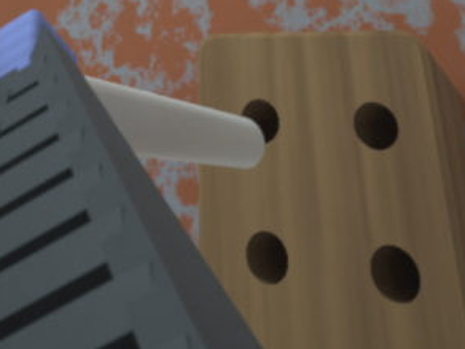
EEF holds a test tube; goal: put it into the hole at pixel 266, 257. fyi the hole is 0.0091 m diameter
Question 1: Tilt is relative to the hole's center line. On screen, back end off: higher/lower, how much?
Lower, 3°

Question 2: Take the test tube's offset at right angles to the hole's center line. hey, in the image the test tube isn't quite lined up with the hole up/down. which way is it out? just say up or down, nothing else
up

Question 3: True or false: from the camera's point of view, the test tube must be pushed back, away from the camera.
True

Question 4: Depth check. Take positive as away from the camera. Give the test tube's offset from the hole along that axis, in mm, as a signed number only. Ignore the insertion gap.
-4.4

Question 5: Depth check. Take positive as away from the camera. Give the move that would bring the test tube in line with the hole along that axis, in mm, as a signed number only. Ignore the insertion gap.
+4.4
